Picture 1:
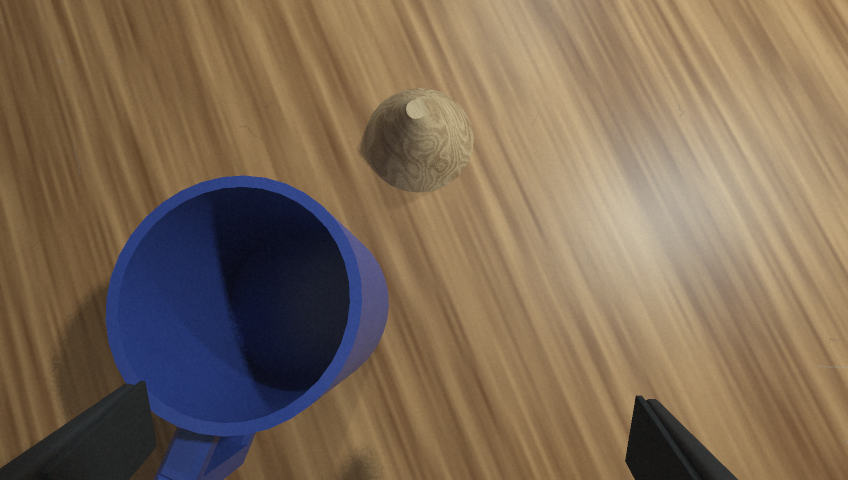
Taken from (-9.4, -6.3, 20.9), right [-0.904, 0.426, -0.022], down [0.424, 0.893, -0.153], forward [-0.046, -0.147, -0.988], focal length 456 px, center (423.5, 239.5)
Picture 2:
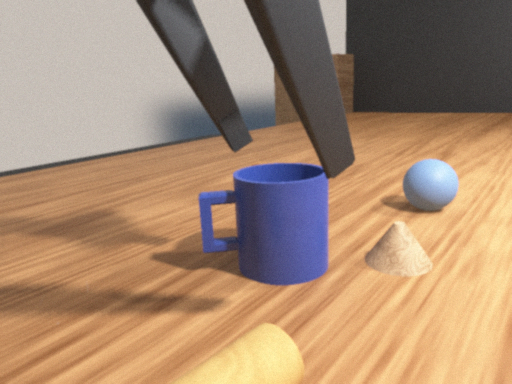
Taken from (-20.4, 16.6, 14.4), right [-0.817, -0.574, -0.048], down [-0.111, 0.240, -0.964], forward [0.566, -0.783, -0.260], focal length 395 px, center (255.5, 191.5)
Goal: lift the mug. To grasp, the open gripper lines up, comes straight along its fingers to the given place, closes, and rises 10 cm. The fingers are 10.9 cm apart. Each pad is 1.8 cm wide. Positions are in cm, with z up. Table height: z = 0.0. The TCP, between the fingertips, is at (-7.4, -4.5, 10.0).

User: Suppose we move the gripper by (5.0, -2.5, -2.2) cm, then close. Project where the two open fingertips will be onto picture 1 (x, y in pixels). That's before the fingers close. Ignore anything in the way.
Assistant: (5, 389) and (389, 400)

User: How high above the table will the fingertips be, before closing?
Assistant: 7.8 cm

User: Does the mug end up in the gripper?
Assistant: No
